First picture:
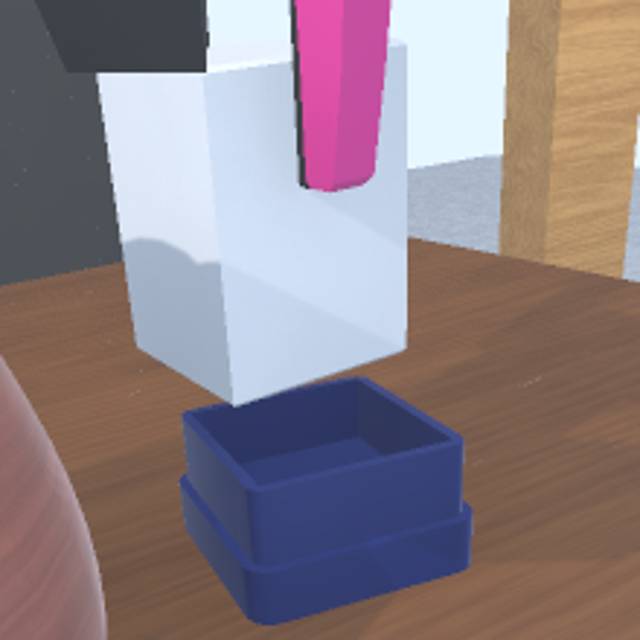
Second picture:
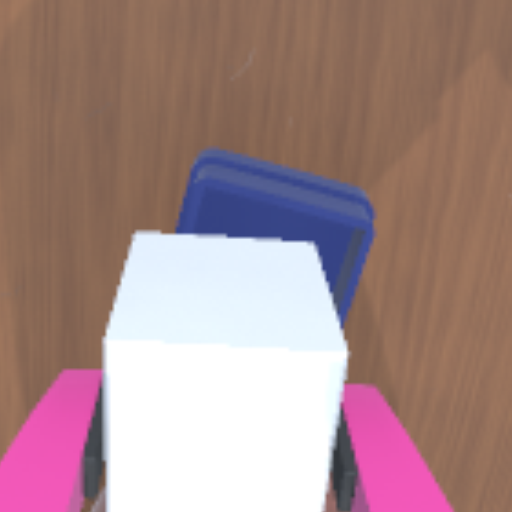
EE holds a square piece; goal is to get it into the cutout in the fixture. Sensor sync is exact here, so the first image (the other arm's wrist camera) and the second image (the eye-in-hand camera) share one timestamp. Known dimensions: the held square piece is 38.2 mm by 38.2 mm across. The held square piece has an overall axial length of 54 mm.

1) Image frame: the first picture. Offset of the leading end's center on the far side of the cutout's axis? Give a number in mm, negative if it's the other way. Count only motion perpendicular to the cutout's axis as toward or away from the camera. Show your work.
The first picture: leading end at [266, 351], cutout at [314, 425]
The second picture: leading end at [219, 316], cutout at [263, 283]
Let g be the gap along the axis, d the offset away from the first picture's camera, and s the offset to the right in the first picture
s ≈ -8.4 mm
In the first picture it looks 15.0 mm out along the axis: 0.92 g + 0.39 d + 0.01 s = 15.0
In the second picture it looks -10.1 mm across the axis (right is positive): -0.77 d + 0.63 s = -10.1
Solving: g = 13.7 mm, d = 6.2 mm
So: 6.2
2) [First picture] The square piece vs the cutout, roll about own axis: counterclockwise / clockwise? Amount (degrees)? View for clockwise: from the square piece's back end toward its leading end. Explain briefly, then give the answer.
Across its leading end, its midline runs from [185, 376] to [341, 328]
Matched to the cutout, that would run from [178, 370] to [350, 333]
So it's rolled about 11° counterclockwise
So: counterclockwise, 11°
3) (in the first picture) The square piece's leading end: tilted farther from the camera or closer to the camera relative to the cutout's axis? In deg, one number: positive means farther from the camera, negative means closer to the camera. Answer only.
3
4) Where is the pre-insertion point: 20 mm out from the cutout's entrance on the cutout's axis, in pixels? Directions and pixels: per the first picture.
[309, 327]
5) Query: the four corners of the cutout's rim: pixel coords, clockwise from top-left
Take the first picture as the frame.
[190, 413], [356, 378], [453, 439], [259, 486]
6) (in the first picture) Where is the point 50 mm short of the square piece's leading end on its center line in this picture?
[246, 76]
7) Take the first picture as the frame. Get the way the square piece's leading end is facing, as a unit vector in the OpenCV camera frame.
[0.08, 0.88, 0.47]
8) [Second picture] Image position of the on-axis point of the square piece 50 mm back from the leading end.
[219, 438]
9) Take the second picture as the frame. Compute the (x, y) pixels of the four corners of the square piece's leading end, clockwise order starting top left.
[139, 234], [309, 244], [292, 392], [136, 383]
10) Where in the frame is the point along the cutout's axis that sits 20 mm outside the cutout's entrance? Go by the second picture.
[264, 315]
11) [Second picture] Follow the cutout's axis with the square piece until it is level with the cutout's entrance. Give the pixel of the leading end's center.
[221, 294]
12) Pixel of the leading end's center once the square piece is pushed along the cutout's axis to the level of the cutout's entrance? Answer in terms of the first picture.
[271, 416]
